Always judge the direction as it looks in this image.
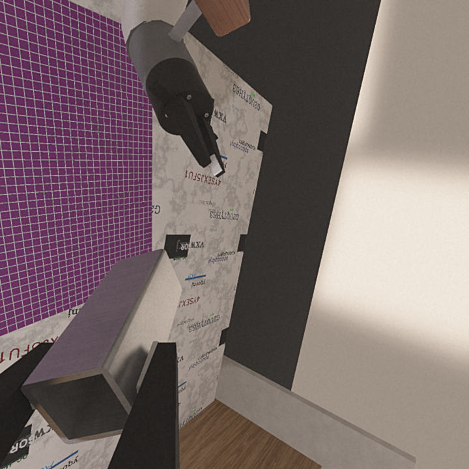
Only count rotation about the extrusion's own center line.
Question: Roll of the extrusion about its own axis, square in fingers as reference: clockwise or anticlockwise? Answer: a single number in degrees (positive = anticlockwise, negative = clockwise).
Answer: 16
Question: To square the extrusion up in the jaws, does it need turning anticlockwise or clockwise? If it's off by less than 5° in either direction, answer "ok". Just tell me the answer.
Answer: clockwise
